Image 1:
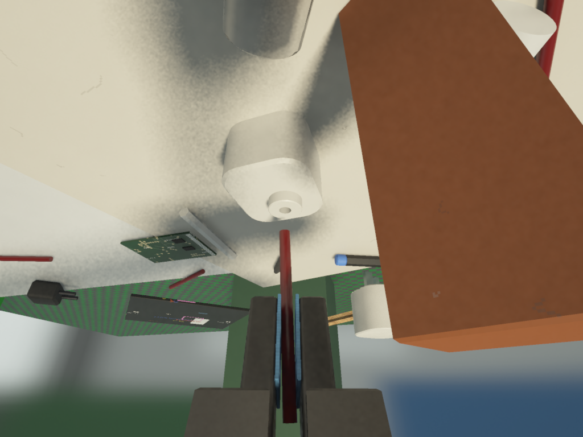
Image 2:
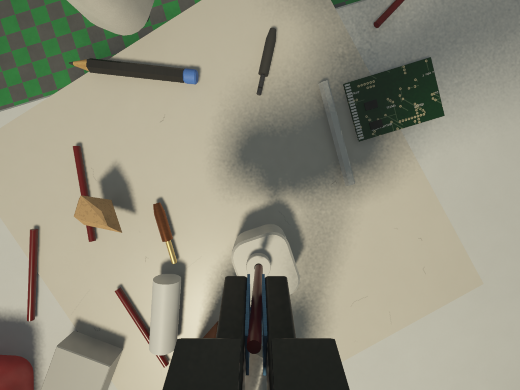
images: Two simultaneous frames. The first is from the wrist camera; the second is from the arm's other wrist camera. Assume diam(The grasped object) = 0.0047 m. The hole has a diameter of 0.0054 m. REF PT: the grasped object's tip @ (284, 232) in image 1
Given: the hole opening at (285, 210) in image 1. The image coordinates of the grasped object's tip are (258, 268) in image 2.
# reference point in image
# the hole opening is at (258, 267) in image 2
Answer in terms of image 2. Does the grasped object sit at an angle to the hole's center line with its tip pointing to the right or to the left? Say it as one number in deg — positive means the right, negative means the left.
2

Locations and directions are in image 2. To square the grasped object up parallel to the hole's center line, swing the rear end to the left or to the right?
right
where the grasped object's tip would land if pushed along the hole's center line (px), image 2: (258, 262)
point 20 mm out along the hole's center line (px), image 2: (258, 280)

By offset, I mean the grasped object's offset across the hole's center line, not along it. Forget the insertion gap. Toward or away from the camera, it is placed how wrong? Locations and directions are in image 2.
Too much toward the camera

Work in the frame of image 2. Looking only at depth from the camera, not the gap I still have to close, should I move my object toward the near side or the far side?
Toward the far side.
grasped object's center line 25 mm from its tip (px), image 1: (286, 287)
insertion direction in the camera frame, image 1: [0.01, -0.86, 0.51]
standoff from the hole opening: 9.4 mm
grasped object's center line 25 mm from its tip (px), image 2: (257, 287)
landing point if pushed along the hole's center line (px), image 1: (284, 213)
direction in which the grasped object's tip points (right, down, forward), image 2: [0.03, -0.09, 1.00]
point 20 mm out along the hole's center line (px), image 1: (284, 251)
